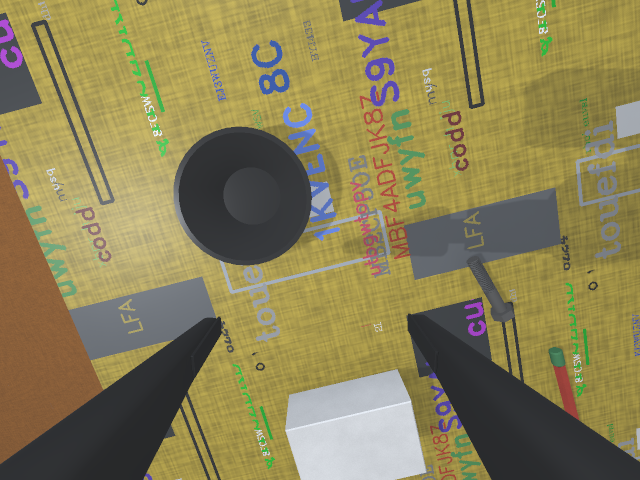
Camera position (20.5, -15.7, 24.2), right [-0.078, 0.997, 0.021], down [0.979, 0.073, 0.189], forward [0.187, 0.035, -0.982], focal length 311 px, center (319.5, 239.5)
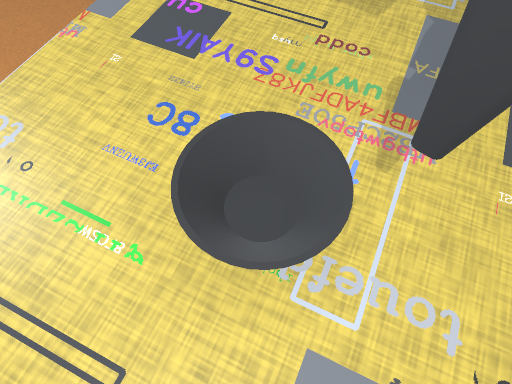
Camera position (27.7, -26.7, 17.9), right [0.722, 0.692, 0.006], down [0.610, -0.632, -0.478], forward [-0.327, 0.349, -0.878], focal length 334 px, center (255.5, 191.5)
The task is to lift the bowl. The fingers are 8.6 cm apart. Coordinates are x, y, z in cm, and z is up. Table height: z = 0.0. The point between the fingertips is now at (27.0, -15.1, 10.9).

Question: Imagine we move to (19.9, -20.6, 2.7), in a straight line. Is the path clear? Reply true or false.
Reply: false

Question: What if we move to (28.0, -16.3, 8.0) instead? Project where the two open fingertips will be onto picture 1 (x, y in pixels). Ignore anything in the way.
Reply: (215, 316) and (369, 314)
